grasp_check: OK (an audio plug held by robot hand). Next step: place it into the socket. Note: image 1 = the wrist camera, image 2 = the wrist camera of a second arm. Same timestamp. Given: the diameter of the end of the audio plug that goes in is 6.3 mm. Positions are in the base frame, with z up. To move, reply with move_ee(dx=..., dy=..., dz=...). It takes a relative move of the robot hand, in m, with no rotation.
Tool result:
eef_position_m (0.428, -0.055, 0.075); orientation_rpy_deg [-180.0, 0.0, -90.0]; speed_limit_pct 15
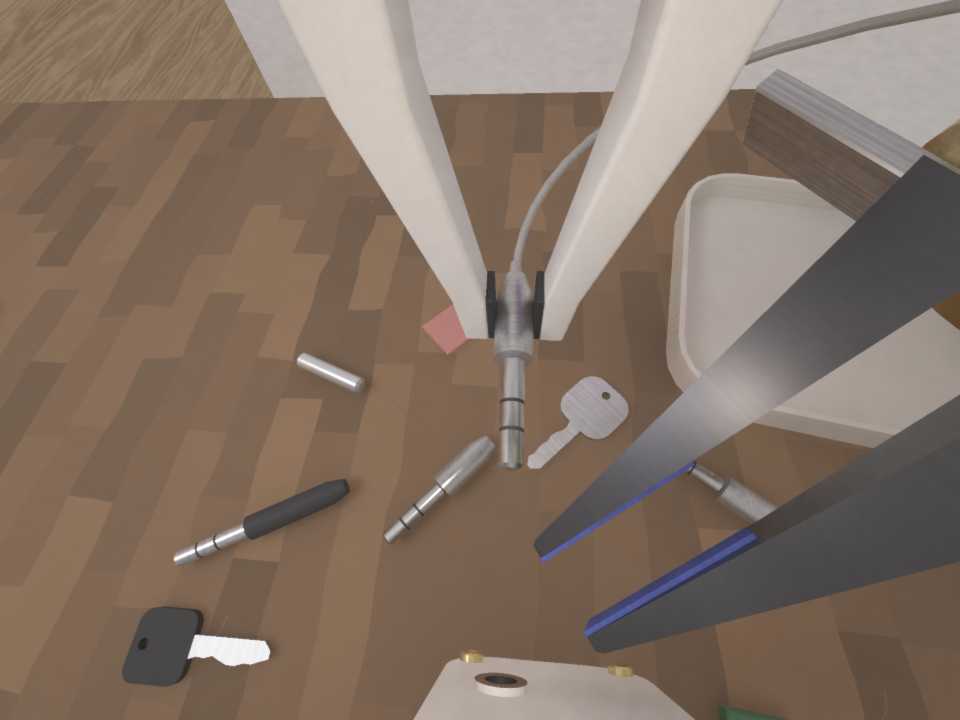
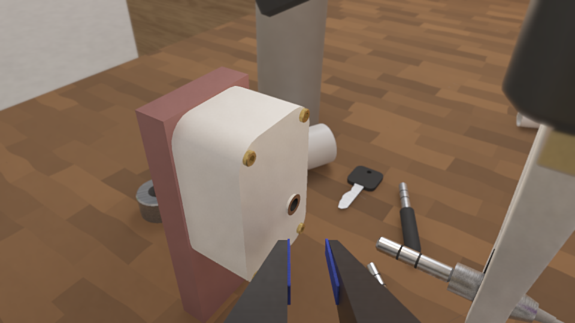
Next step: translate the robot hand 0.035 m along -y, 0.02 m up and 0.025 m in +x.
move_ee(dx=0.025, dy=-0.035, dz=0.020)
